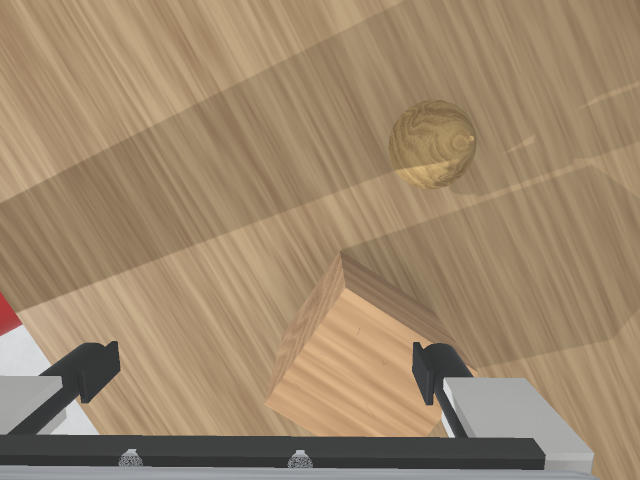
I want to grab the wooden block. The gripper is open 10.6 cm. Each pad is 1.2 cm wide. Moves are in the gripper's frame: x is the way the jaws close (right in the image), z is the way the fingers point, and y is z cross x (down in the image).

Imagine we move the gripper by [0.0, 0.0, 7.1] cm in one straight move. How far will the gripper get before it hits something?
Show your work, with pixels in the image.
Path of the gripper's tip: [265, 356] to [285, 293]
Height above the table: 8.6 cm to 1.5 cm
After 1.8 cm, a finger hits the wooden block at [407, 348].
Answer: About 1.8 cm
